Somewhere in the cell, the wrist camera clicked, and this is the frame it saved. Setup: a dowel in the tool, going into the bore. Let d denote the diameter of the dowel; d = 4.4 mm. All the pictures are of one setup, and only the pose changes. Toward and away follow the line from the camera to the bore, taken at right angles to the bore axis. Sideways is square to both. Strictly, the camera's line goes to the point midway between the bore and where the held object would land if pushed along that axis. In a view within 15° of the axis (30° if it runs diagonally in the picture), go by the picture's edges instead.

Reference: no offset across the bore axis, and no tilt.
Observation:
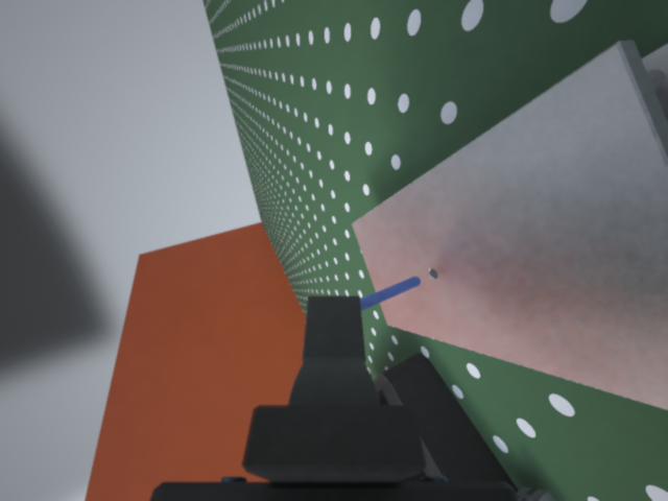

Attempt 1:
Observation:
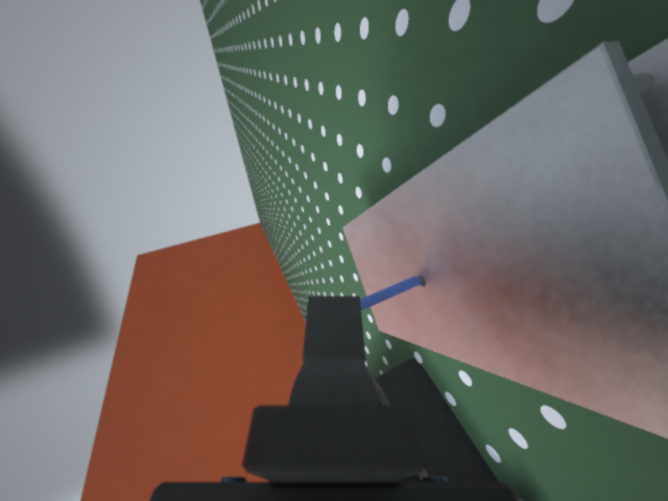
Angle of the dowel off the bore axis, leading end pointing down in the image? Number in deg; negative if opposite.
0
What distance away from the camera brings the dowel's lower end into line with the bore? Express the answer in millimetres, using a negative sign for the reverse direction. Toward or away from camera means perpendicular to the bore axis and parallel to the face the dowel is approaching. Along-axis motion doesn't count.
-1
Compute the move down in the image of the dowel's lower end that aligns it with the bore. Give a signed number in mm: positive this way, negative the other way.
+1
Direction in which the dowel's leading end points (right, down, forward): [0.90, -0.30, 0.32]

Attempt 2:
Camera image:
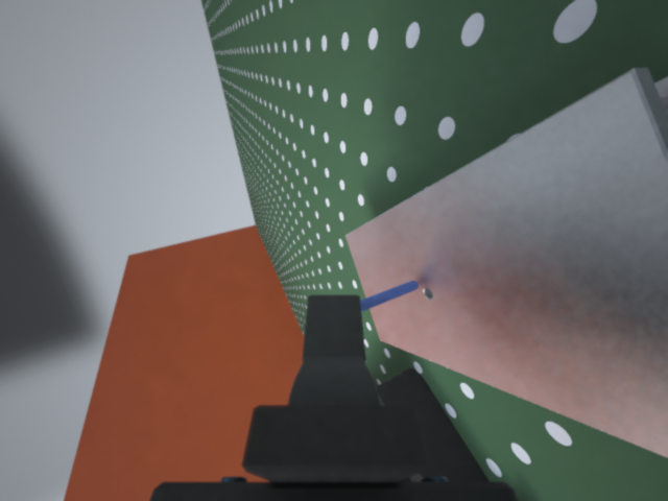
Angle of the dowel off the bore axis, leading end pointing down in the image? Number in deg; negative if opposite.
+1
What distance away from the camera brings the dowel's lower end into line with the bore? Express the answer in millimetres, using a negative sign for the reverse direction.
-3
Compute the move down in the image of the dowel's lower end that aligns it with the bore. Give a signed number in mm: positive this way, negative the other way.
+6
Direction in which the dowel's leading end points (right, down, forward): [0.89, -0.25, 0.37]

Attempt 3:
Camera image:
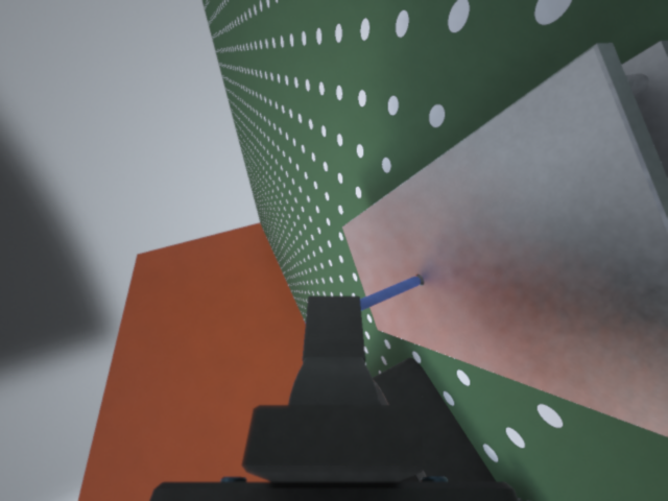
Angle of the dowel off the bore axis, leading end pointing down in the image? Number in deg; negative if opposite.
0
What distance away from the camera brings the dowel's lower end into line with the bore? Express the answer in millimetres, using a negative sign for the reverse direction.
0
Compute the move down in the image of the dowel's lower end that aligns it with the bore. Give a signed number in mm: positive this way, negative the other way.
0
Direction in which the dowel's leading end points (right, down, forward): [0.90, -0.30, 0.32]

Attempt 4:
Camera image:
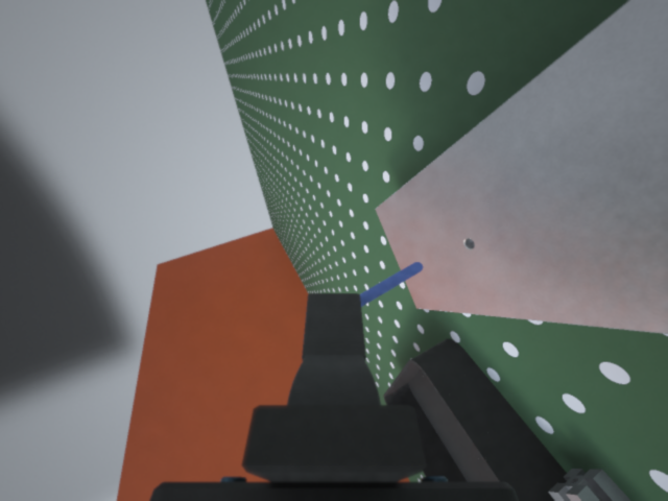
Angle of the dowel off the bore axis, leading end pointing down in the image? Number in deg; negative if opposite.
-6
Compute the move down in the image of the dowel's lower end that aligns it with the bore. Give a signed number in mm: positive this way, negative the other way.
0
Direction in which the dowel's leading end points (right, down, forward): [0.87, -0.47, 0.17]

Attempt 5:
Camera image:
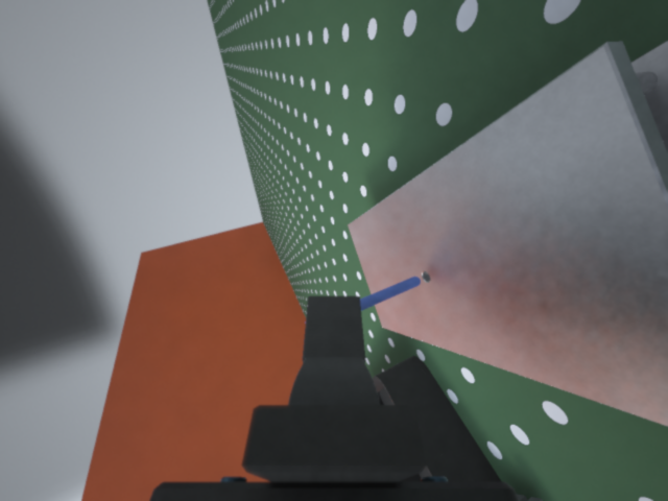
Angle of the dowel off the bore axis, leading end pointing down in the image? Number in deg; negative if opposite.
-1
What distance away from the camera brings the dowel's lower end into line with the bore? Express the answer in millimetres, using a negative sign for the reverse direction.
0
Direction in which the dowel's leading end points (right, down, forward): [0.90, -0.30, 0.32]

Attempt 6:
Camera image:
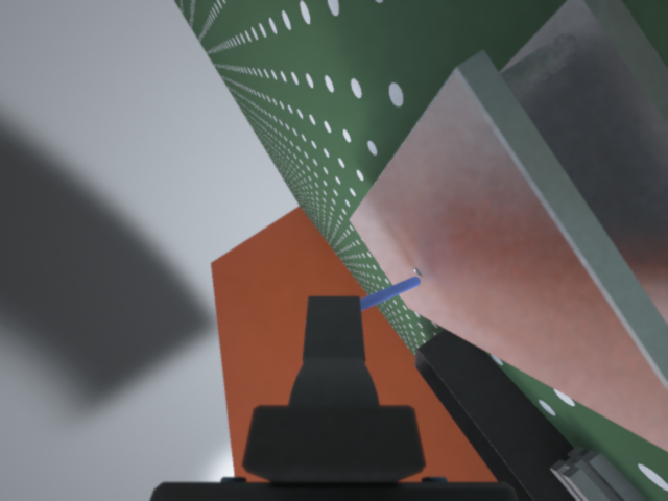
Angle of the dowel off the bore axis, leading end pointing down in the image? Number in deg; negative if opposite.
+10
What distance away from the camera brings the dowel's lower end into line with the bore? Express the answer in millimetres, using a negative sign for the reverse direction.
-1
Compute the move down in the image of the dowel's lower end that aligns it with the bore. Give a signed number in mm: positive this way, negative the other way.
-3
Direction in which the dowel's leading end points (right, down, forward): [0.90, -0.30, 0.32]

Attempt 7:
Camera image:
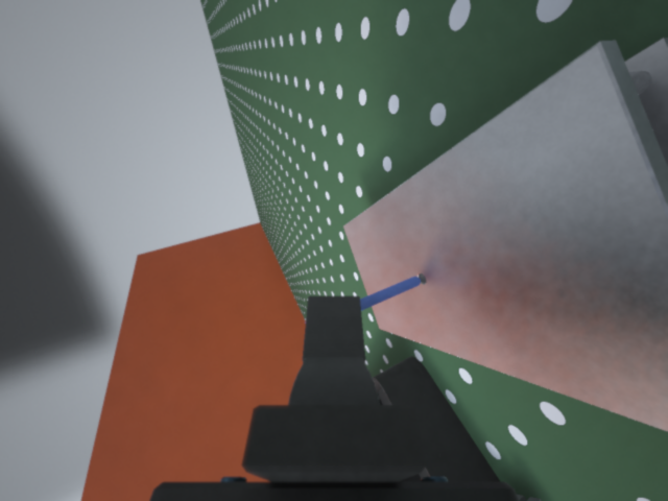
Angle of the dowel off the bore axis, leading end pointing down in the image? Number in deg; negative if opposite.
0
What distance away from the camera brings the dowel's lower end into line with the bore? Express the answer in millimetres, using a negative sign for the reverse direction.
0
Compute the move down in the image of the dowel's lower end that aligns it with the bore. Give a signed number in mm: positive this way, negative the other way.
0
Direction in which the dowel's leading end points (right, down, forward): [0.90, -0.30, 0.32]
